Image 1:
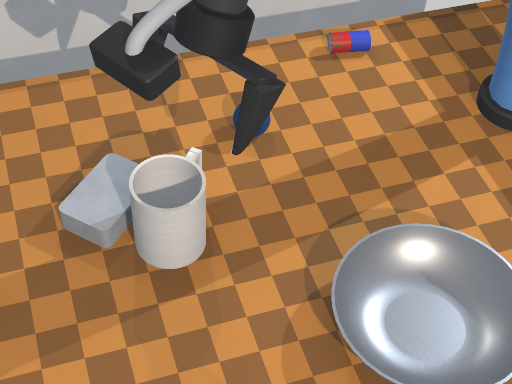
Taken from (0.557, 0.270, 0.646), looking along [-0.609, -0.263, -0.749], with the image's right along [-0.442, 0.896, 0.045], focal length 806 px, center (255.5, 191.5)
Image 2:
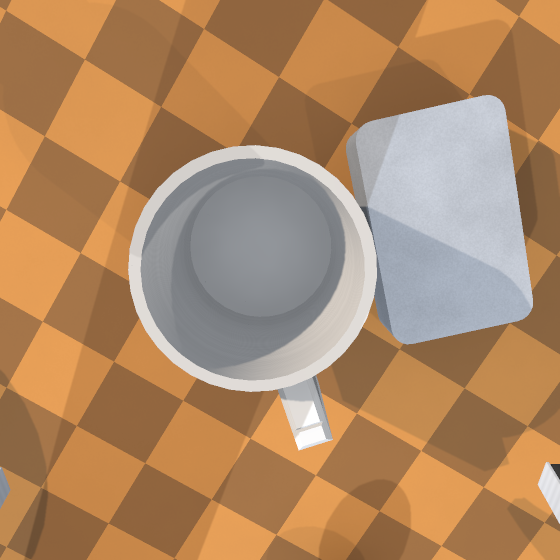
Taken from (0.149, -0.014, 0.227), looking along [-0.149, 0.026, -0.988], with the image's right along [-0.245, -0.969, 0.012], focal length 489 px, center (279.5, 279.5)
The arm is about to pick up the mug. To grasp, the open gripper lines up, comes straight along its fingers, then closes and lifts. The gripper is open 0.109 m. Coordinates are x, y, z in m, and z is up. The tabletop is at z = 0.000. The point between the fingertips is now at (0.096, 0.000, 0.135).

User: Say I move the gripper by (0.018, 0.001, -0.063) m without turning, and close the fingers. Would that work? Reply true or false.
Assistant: true

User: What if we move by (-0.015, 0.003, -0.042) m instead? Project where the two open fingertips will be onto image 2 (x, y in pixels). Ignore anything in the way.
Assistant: (91, 447) and (463, 443)

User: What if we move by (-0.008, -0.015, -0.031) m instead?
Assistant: (133, 428) and (538, 424)
